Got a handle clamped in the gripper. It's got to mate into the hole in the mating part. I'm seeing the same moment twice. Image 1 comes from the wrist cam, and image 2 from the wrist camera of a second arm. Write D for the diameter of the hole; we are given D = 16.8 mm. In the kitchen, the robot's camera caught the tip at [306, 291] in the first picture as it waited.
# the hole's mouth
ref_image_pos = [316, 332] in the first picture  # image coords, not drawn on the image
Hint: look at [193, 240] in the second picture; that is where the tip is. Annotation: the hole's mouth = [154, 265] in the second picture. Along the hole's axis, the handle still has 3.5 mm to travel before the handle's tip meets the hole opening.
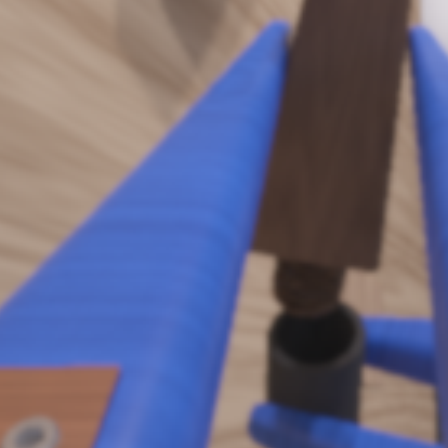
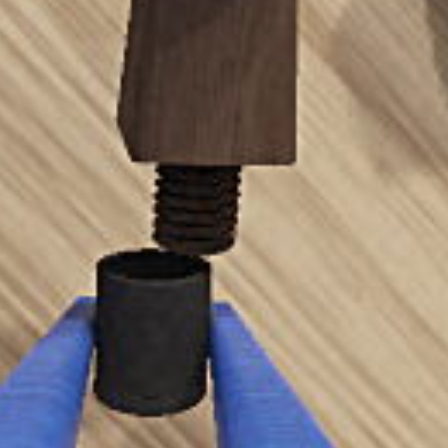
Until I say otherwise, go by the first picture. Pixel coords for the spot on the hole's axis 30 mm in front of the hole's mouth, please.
[322, 211]

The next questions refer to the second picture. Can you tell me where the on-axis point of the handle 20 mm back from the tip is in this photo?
[201, 136]

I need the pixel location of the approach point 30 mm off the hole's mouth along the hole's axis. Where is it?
[160, 99]

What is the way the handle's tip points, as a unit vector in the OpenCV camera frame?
[-0.08, 0.95, 0.31]

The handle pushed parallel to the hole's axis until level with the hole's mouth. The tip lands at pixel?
[192, 258]

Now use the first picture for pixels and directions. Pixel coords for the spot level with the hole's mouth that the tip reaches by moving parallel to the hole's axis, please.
[306, 304]

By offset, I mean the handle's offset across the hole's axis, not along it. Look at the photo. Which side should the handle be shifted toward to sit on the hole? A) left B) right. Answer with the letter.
B

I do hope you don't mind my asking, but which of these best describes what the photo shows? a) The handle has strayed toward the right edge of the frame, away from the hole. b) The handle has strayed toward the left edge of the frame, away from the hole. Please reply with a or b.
b

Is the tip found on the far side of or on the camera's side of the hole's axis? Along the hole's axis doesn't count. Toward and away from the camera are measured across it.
Far side

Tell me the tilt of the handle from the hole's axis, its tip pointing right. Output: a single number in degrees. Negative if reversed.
-6

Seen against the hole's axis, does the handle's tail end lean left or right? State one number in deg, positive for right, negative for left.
6
